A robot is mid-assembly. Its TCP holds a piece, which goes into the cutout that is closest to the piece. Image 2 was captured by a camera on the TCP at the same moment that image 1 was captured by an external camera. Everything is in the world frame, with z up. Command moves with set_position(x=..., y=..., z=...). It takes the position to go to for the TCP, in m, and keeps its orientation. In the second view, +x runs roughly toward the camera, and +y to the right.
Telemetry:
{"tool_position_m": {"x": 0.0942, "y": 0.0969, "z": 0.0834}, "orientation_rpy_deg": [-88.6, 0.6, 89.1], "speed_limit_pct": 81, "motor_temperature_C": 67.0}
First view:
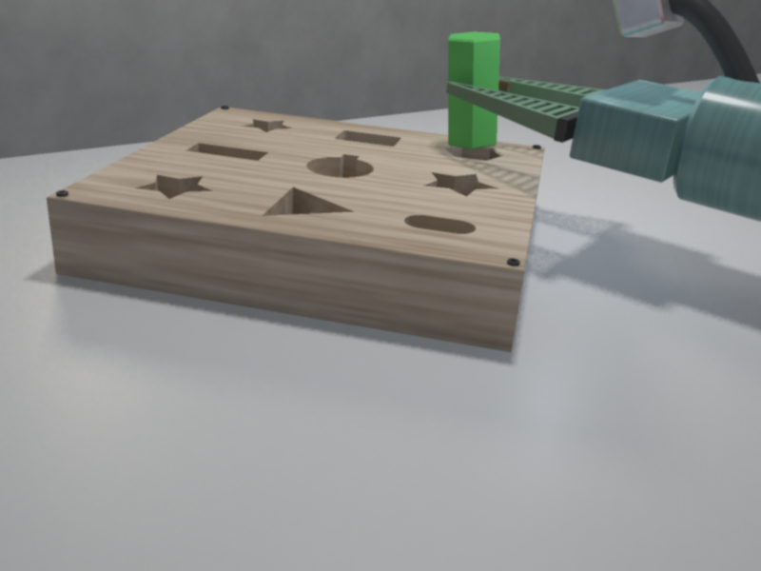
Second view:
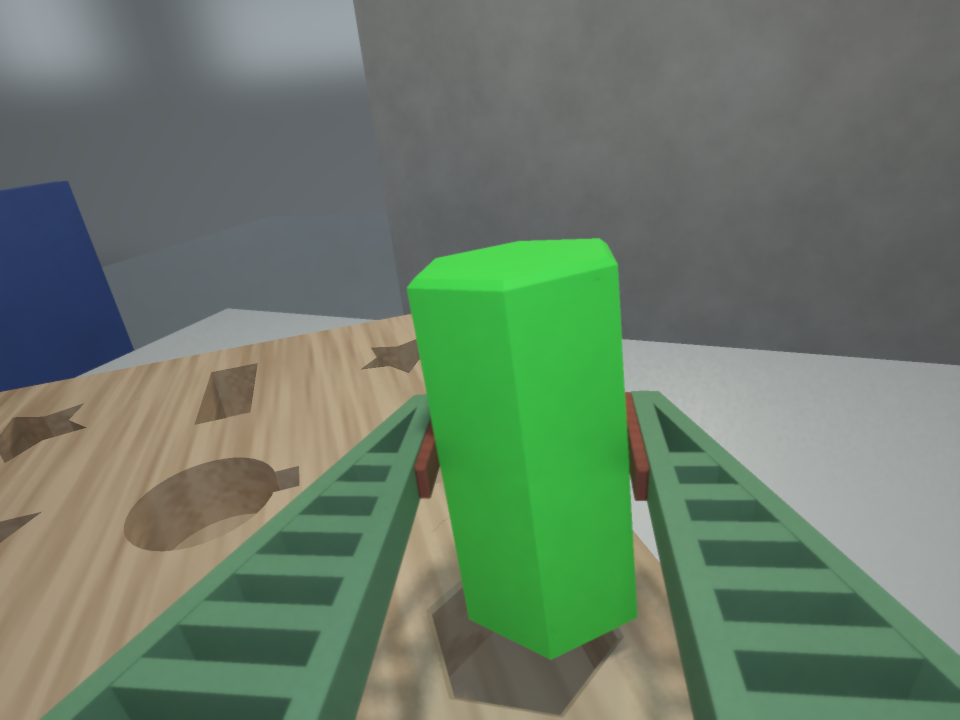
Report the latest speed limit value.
81%
